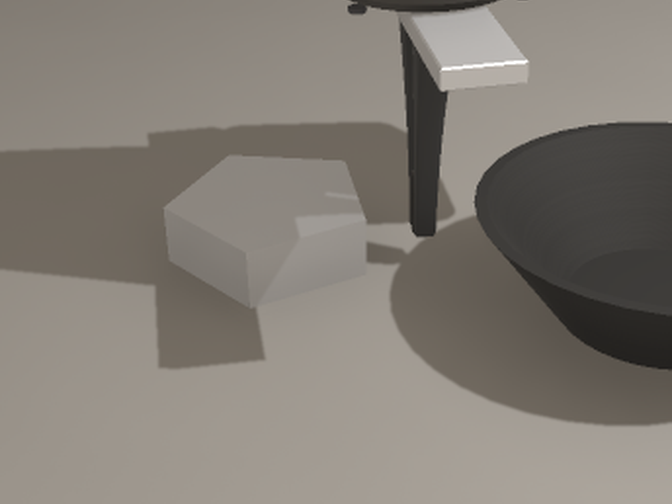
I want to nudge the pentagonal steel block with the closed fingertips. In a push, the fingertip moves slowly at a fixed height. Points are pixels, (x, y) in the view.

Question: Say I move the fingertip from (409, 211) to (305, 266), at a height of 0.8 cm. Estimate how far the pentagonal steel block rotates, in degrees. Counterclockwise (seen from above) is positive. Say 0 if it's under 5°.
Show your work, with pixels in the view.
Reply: In the view, it goes mostly left.
The center of mass is at (271, 224). Projected to the push's height, it's at (271, 229).
The push's line passes below the center of mass.
Pushing left, below the center of mass, turns it clockwise.
Answer: -33
